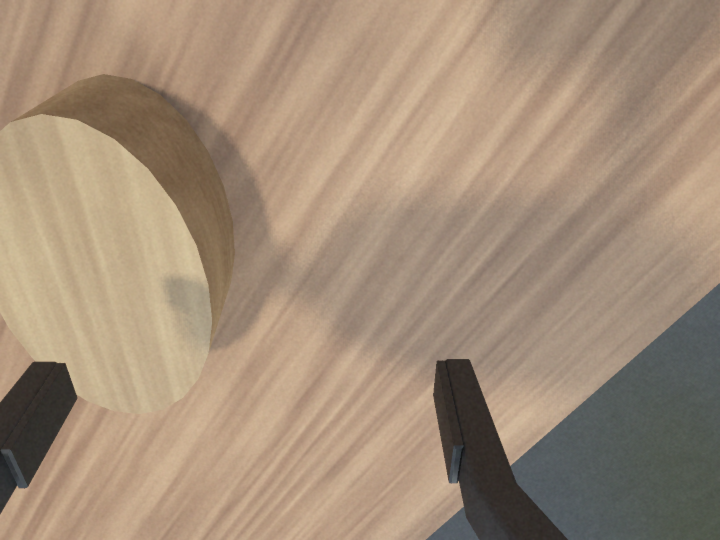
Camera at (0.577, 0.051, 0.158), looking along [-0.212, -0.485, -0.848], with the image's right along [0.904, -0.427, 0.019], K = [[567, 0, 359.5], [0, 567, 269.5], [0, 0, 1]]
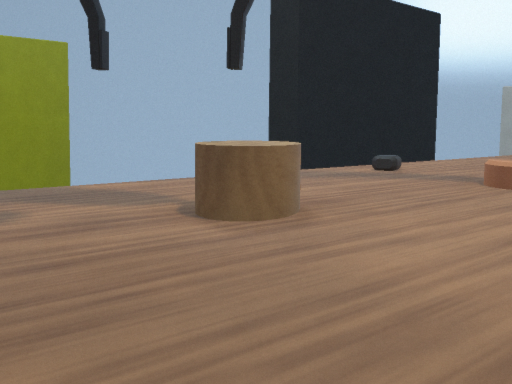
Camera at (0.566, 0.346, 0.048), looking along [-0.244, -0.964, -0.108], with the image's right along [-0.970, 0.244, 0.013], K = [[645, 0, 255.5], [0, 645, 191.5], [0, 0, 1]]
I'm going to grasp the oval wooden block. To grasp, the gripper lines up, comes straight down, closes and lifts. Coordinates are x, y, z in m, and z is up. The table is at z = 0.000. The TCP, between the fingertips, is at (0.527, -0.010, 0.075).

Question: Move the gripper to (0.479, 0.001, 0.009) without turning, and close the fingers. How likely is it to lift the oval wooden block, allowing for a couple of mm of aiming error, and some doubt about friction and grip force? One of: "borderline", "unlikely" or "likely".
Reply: likely

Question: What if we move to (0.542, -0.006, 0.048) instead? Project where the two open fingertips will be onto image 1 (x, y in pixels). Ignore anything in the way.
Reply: (163, 261) and (473, 260)

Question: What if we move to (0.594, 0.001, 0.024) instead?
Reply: (358, 102) and (653, 103)

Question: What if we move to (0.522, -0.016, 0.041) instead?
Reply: (127, 307) and (406, 305)

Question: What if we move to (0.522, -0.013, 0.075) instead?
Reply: (65, 398) and (419, 395)

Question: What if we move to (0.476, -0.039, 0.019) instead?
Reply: (80, 371) and (298, 370)

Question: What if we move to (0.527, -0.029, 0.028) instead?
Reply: (187, 306) and (436, 305)
